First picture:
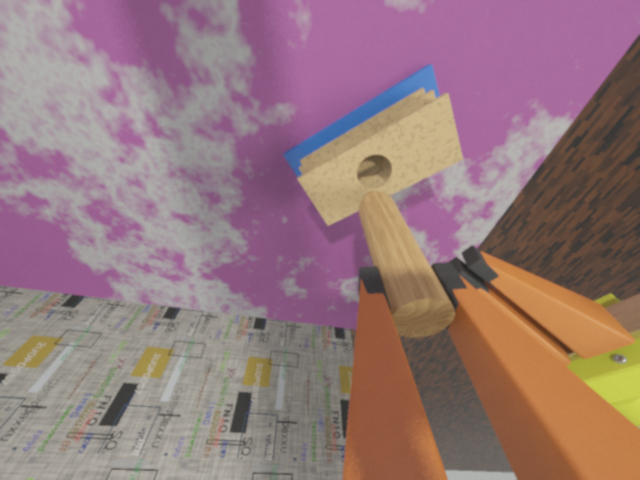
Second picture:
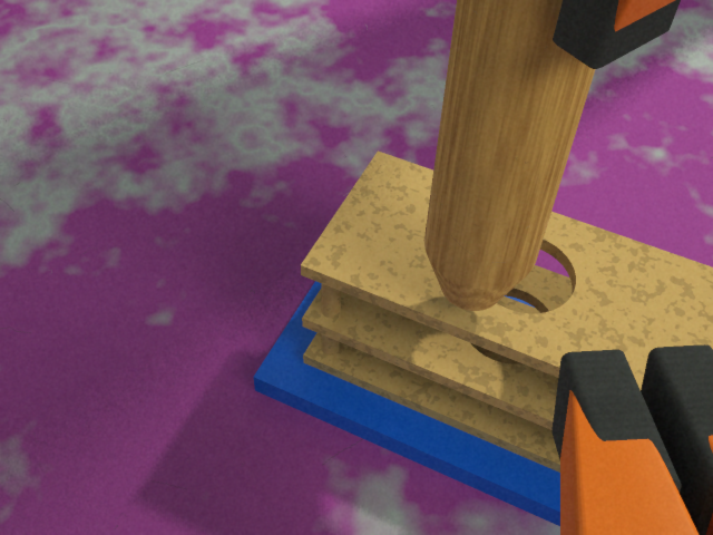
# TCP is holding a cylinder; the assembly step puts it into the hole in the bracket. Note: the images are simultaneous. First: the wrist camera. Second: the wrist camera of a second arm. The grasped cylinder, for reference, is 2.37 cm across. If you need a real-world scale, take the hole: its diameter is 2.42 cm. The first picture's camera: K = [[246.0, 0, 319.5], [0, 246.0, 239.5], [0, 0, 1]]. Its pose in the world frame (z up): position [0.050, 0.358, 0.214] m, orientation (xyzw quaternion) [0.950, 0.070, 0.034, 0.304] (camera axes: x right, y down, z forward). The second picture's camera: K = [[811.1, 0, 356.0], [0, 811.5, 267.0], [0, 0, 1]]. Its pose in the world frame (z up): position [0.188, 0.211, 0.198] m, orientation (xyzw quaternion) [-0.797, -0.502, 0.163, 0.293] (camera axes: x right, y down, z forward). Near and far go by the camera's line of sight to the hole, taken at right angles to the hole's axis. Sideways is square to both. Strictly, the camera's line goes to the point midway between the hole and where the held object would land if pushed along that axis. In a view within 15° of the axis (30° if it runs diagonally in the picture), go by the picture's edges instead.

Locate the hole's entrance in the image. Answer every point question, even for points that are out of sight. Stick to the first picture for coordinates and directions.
(374, 172)
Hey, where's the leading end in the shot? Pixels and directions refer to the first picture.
(372, 199)
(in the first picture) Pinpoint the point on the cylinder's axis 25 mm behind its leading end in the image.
(379, 217)
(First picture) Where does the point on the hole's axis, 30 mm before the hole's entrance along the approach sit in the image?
(384, 190)
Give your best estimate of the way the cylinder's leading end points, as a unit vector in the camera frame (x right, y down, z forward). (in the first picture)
[-0.02, -0.59, 0.81]
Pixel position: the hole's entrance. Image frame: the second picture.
(524, 272)
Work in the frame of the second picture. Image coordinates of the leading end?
(471, 286)
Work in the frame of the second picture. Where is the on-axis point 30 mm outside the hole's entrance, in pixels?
(553, 182)
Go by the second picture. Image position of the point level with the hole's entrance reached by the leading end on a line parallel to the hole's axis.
(467, 303)
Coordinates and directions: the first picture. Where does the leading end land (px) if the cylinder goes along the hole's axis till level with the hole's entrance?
(370, 195)
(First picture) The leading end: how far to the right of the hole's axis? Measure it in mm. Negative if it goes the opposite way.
-9.2
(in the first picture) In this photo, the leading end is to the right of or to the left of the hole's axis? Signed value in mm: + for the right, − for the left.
-9.2
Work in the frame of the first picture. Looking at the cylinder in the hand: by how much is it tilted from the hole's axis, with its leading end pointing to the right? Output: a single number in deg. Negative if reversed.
1
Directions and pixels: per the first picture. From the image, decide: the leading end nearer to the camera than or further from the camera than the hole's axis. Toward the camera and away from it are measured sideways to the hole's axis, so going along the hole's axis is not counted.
Further
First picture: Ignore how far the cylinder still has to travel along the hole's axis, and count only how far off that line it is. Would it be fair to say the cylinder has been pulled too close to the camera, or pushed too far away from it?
pushed
